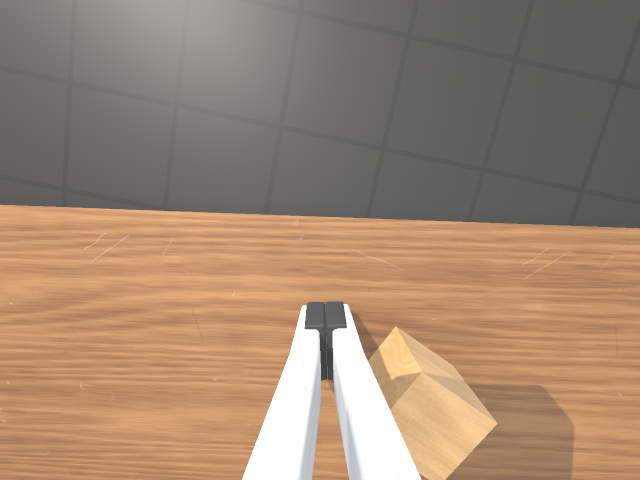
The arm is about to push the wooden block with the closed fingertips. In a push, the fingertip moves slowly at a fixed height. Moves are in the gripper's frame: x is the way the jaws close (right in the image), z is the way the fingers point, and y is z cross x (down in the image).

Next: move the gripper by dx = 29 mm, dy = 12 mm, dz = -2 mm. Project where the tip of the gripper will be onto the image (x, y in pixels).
[395, 352]

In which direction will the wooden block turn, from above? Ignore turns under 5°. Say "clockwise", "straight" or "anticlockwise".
clockwise
